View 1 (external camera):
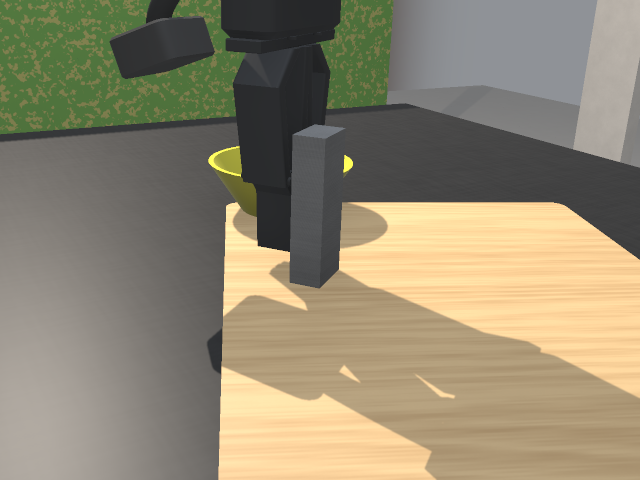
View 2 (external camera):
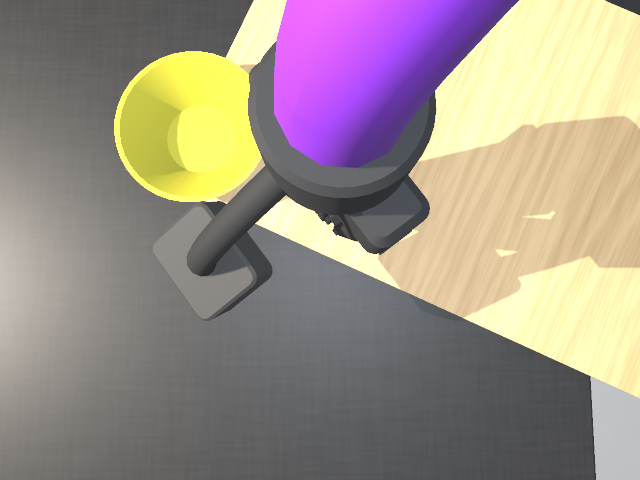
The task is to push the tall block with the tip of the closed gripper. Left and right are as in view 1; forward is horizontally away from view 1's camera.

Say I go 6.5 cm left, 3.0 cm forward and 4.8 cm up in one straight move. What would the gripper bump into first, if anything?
Nothing
